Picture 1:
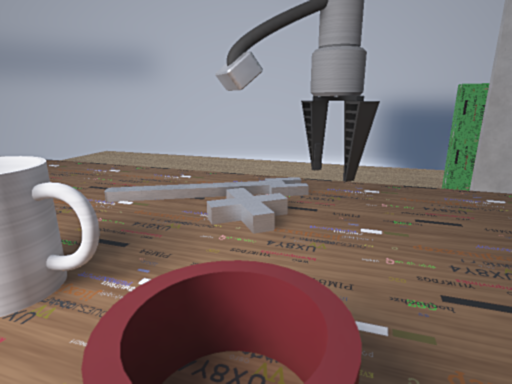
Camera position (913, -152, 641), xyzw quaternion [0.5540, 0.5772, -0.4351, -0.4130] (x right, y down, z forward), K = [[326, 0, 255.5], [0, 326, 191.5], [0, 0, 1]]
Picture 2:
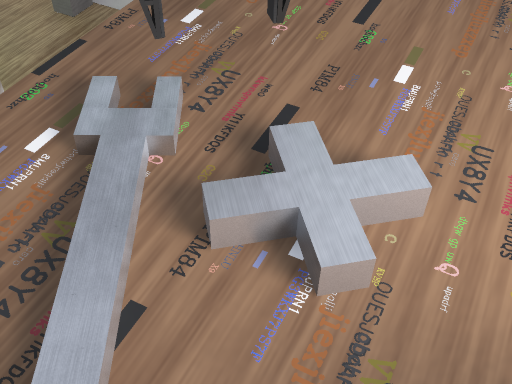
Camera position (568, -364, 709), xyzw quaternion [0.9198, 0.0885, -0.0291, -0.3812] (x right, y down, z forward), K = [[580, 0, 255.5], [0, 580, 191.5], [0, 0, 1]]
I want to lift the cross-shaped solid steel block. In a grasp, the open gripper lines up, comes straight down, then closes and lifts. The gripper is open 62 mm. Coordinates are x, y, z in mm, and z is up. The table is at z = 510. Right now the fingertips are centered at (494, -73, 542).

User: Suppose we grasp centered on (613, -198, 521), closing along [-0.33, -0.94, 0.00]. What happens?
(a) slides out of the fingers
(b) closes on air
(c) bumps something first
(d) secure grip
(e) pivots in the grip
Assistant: b
